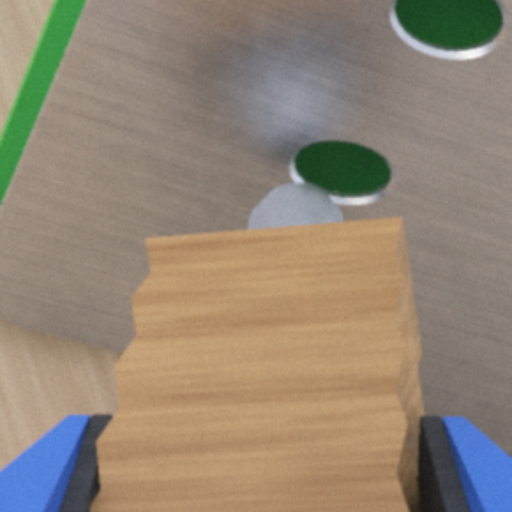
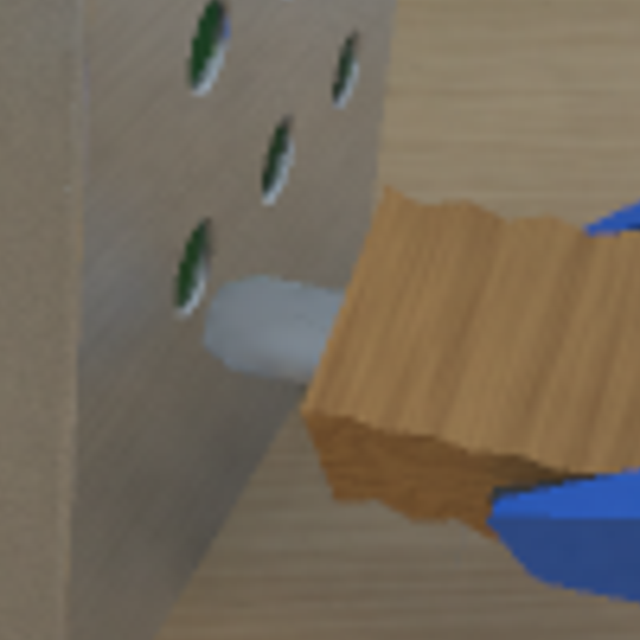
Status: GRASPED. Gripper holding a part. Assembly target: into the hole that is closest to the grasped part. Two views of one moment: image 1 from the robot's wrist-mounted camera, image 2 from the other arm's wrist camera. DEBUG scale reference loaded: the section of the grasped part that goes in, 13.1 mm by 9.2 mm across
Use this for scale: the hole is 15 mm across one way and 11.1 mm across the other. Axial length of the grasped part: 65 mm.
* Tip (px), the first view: [297, 199]
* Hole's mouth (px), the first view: [343, 173]
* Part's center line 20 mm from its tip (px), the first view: [288, 301]
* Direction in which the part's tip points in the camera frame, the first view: [0.05, -0.60, 0.80]
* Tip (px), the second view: [216, 316]
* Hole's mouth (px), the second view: [195, 267]
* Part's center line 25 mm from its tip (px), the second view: [404, 355]
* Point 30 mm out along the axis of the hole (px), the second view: [423, 314]
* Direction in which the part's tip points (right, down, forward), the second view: [-0.89, -0.20, 0.41]
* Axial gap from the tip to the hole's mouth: 5.0 mm
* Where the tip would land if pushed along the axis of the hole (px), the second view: [178, 308]
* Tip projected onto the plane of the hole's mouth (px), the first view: [297, 174]
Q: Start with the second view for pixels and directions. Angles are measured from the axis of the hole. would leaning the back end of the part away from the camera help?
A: yes
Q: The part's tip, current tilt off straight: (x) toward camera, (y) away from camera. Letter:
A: y
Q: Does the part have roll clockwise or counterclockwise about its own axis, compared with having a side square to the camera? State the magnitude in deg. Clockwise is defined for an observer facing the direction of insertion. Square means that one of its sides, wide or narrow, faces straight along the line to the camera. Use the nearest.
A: Unclear from this view: somewhere between 32 degrees clockwise and 3 degrees clockwise. I'd look again from closer, or from another side.
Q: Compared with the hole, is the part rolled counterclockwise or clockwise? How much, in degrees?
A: 35 degrees counterclockwise
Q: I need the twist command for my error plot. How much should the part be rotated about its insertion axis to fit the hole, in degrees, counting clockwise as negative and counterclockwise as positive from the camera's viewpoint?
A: -35°
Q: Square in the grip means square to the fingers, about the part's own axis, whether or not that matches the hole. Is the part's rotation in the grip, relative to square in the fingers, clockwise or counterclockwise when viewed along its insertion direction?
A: Counterclockwise
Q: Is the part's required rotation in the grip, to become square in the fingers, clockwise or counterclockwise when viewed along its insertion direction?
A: Clockwise
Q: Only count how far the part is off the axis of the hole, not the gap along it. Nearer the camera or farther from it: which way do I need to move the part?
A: Farther from it.
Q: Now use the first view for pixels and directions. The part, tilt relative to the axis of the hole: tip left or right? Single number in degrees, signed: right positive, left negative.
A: +4
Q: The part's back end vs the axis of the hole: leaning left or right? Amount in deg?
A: 4 degrees left
